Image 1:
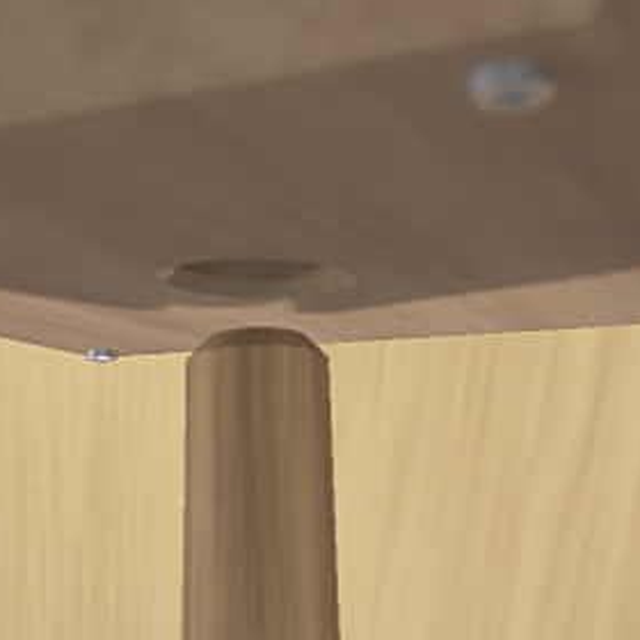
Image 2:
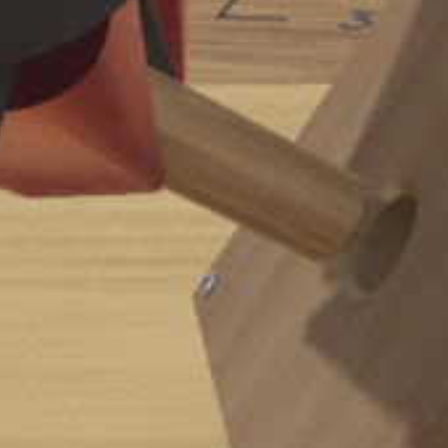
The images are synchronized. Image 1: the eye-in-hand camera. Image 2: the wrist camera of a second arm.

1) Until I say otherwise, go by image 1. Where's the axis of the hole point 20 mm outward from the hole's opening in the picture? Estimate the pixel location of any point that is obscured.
(253, 512)
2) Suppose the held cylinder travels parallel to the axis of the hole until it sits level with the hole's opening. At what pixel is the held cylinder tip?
(258, 280)
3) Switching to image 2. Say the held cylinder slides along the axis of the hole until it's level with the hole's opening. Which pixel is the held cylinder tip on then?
(378, 239)
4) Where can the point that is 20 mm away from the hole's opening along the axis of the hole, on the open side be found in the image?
(253, 179)
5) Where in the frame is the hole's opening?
(378, 239)
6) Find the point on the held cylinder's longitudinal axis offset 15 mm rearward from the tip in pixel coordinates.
(255, 177)
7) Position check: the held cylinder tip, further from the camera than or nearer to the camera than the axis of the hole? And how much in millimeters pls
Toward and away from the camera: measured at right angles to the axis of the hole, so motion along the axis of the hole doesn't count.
0 mm
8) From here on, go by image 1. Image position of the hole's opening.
(258, 280)
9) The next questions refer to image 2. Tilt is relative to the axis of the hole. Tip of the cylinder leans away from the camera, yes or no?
Yes
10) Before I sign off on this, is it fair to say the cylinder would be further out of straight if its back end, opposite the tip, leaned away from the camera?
No
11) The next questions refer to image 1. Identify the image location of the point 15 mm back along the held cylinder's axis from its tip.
(259, 515)
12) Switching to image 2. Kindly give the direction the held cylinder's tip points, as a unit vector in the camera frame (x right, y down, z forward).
[0.72, 0.45, 0.53]
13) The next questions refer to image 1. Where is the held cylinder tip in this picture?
(257, 338)
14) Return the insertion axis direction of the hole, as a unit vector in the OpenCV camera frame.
[0.02, -0.93, 0.37]
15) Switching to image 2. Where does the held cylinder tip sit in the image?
(346, 224)
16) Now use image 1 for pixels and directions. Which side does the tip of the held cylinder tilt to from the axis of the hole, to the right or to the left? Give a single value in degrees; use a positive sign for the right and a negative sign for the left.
-2
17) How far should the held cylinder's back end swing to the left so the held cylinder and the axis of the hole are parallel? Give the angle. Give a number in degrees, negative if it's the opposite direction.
2
